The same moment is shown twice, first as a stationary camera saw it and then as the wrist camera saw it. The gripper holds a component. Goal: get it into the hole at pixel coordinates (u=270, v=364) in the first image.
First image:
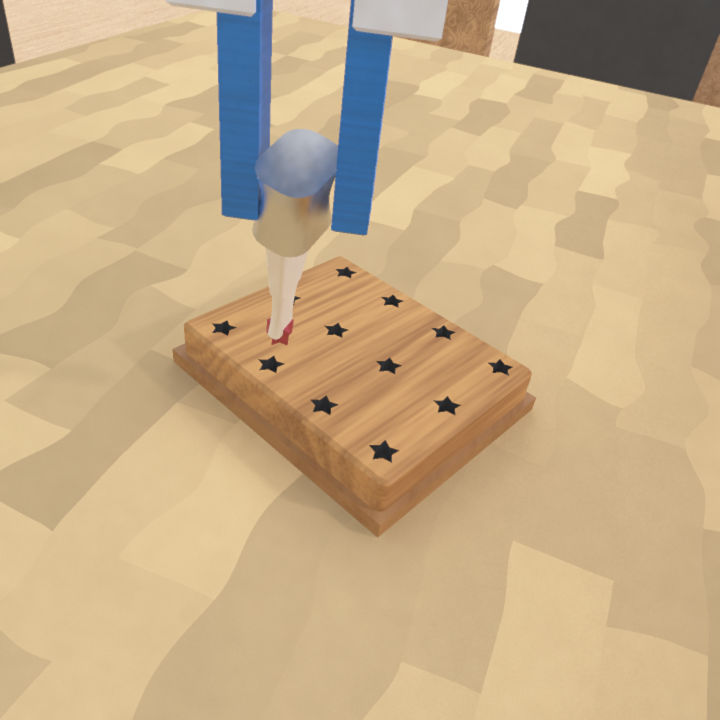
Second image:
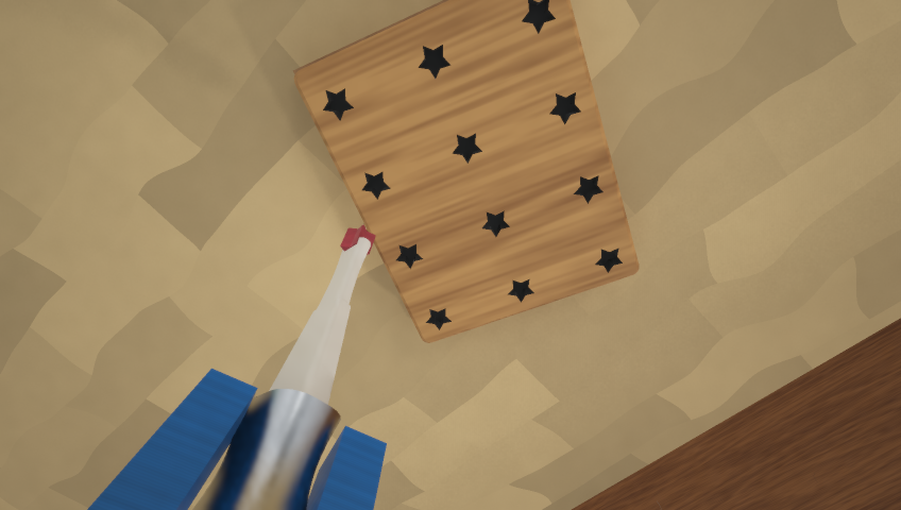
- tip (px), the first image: (279, 336)
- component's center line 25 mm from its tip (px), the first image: (283, 298)
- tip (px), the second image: (361, 234)
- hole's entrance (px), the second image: (375, 184)
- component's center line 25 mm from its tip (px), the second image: (339, 289)
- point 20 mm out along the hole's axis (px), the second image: (364, 197)
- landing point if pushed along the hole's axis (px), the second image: (374, 215)
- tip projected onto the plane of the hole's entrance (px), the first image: (277, 383)
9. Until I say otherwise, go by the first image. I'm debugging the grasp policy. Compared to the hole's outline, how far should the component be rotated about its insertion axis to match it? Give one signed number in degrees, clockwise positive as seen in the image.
15°
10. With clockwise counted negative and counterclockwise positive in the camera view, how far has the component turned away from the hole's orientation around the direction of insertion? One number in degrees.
+15°
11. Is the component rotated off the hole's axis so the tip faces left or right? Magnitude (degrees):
left, 2°
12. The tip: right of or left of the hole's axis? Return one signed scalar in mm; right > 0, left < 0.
+2.9
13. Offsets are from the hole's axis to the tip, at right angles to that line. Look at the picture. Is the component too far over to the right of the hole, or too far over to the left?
right
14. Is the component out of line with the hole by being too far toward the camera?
Yes
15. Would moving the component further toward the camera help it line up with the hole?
No
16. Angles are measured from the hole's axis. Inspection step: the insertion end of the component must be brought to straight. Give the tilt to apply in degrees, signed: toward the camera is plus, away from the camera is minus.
22°
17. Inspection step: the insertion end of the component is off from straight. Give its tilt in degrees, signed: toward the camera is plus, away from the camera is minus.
-22°
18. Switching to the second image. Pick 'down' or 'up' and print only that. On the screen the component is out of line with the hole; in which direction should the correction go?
up
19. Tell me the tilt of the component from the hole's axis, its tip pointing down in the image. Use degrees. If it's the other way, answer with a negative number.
-21
